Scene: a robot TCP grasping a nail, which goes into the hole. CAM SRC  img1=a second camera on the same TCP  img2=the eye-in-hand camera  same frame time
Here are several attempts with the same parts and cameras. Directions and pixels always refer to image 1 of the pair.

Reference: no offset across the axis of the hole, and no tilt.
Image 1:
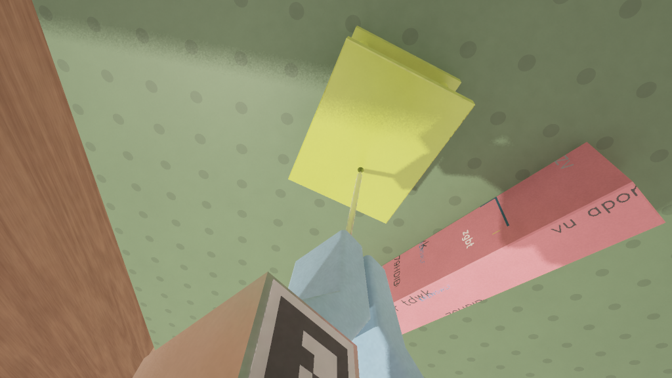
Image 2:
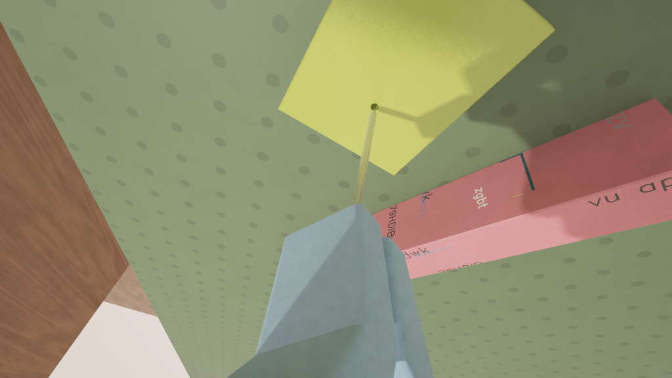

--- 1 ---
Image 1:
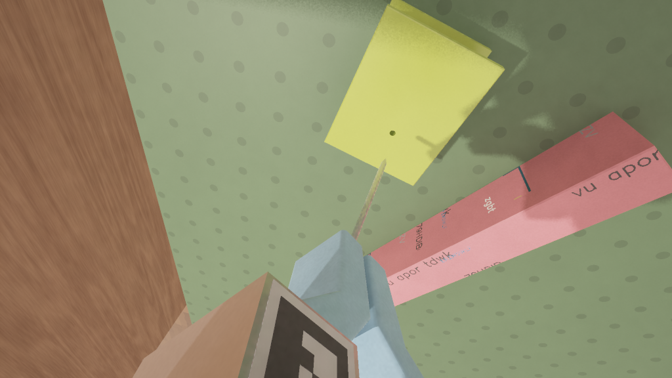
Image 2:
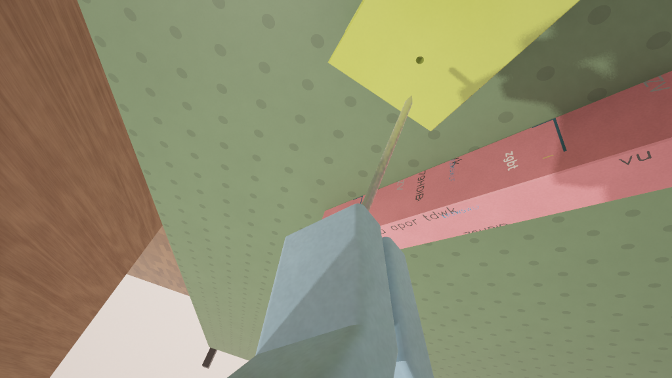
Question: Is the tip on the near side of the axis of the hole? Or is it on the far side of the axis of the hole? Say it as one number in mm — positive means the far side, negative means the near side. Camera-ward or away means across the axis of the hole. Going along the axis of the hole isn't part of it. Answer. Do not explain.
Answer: -0.7
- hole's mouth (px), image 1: (392, 133)

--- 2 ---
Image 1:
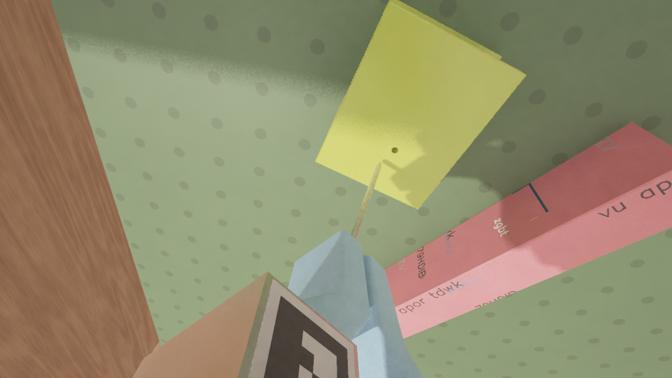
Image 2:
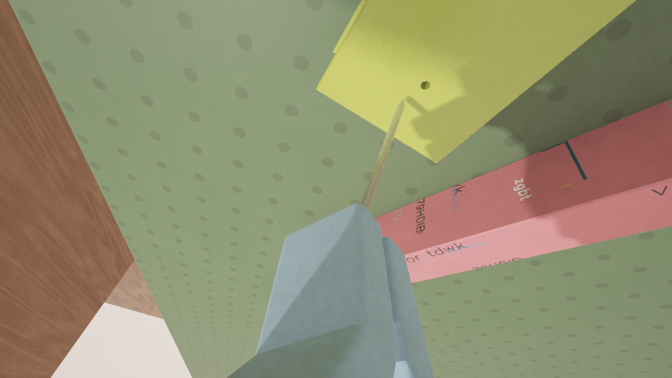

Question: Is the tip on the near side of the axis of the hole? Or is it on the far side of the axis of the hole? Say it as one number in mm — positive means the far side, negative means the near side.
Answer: 4.2
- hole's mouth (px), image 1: (394, 150)

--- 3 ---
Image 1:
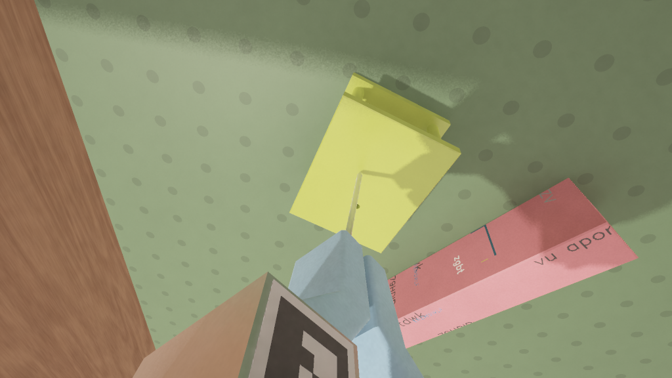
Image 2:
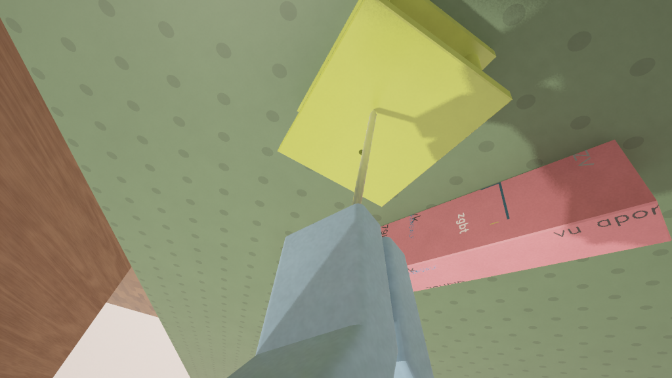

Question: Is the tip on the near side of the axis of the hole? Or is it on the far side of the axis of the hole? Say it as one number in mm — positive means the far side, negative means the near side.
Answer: -17.7
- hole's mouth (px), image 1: (356, 206)
